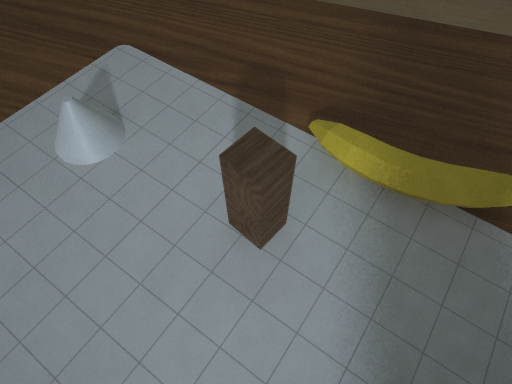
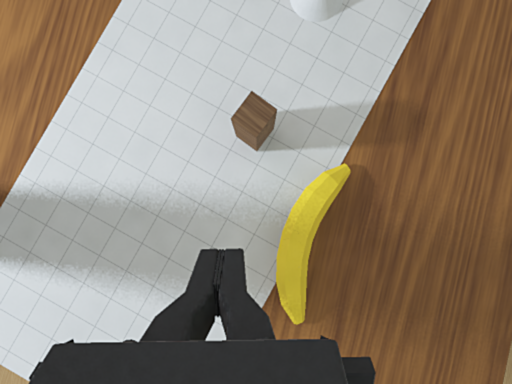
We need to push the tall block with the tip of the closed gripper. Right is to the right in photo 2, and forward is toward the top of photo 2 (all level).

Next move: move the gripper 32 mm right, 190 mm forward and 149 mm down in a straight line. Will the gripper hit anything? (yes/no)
no
